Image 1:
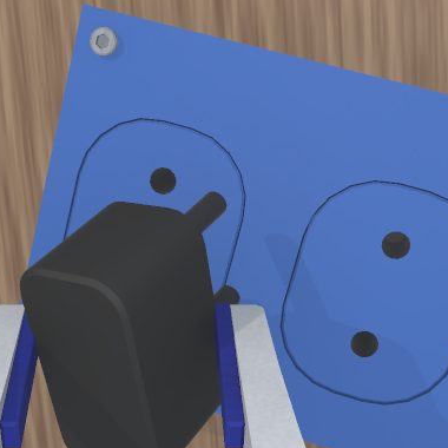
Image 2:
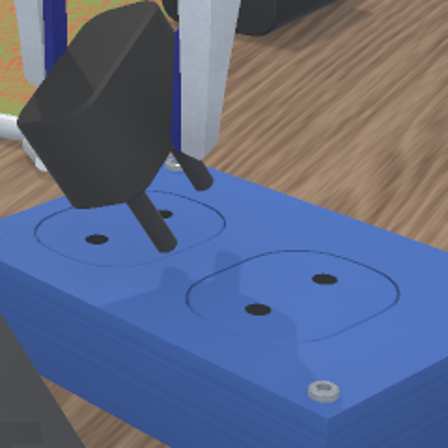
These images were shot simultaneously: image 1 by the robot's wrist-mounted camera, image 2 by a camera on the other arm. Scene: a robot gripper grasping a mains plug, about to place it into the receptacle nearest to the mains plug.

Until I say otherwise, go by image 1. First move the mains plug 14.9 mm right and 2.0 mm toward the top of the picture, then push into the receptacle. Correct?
Not yet. That move goes the wrong way. Tilt the mains plug's back end 21° right and 21° toward the top of the picture, pivoting on its tip. Twist it 15° clockwise, as seen from its back end. Move the mains plug 14.9 mm left and 2.0 mm toward the top of the picture. Then guide it straight in.

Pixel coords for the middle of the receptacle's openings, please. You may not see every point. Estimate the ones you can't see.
(150,230)

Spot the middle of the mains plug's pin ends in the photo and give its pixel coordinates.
(224,249)

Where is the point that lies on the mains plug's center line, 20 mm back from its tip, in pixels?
(164,308)

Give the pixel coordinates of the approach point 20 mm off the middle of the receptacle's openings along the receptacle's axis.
(124,247)

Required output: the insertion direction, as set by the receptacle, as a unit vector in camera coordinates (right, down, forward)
[0.22, -0.21, 0.95]

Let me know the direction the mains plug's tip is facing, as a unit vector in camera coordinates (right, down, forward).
[0.54, -0.52, 0.66]

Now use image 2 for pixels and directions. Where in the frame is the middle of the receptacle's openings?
(129,226)

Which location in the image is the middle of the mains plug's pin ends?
(187,216)

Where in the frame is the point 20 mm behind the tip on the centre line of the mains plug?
(139,142)

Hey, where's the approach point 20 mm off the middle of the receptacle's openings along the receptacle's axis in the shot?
(130,138)

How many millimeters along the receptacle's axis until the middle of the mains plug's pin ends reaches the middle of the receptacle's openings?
6.6 mm

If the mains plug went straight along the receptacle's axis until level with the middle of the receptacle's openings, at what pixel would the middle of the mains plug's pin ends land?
(187,245)

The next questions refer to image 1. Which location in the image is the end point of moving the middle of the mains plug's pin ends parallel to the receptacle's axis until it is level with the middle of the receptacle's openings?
(229,243)

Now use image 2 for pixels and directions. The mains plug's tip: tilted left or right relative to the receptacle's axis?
Right

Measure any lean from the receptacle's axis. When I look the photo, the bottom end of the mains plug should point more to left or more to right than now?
left

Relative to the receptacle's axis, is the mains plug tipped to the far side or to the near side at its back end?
Near side
